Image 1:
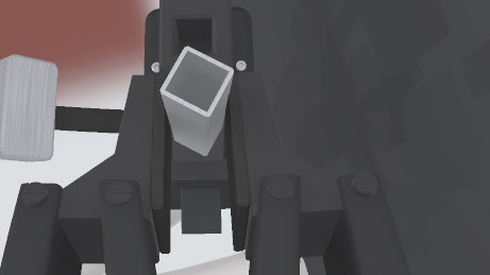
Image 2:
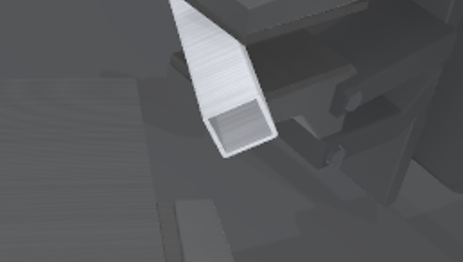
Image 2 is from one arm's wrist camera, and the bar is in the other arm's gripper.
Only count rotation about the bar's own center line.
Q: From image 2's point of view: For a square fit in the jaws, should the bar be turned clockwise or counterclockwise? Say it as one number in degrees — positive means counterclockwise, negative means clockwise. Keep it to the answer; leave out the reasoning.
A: -29.7
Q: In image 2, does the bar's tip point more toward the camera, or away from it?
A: toward
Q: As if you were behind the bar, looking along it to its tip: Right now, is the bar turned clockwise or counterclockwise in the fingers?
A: clockwise
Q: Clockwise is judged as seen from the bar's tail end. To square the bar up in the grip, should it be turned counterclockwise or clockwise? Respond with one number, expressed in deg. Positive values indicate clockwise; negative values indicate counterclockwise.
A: -29.7
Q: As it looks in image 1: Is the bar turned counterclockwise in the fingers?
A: no
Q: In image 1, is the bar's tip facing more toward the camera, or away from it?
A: away
